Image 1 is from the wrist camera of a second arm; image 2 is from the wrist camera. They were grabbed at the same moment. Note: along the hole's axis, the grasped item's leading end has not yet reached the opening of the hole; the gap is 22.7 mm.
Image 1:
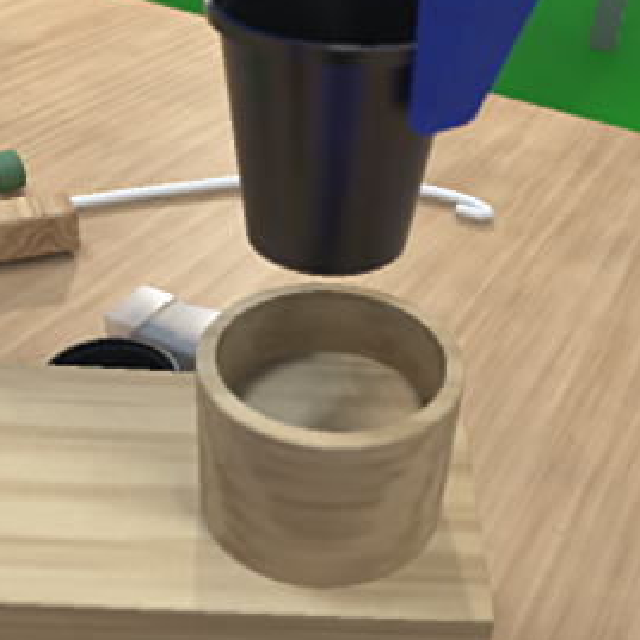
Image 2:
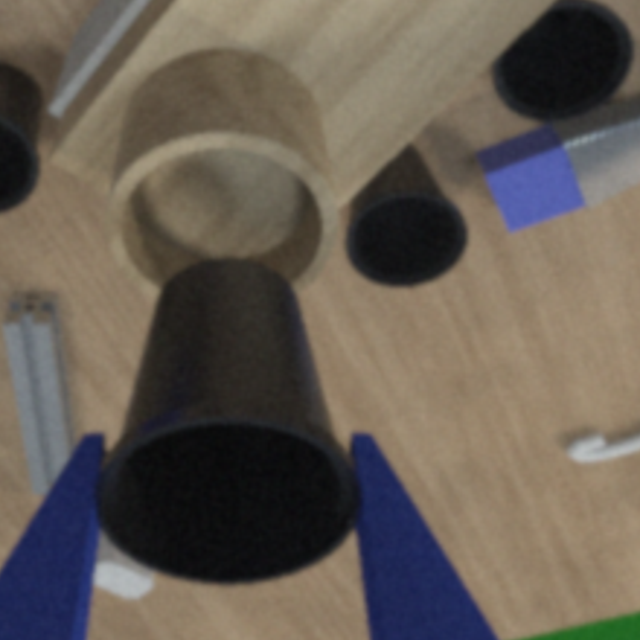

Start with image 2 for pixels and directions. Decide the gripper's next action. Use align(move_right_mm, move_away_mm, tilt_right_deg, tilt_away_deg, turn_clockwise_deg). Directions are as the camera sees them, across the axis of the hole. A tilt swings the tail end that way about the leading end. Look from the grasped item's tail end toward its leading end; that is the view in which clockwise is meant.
align(-1.0, 1.9, 0, 0, 0)
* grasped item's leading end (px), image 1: (327,233)
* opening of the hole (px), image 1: (331,355)
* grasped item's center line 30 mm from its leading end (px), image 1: (339,30)
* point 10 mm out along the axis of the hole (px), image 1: (335,304)
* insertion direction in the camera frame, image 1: [-0.08, 0.79, 0.61]
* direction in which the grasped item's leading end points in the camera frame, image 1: [-0.07, 0.79, 0.61]
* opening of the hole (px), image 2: (221,231)
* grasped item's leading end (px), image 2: (227,313)
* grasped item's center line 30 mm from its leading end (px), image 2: (227,480)
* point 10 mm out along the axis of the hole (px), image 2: (221,268)
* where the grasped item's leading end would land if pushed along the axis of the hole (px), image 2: (227,223)
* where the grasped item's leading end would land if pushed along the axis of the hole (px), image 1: (318,355)

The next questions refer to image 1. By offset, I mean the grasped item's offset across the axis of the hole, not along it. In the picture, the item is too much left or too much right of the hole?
Too much left

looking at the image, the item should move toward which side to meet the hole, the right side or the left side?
the right side
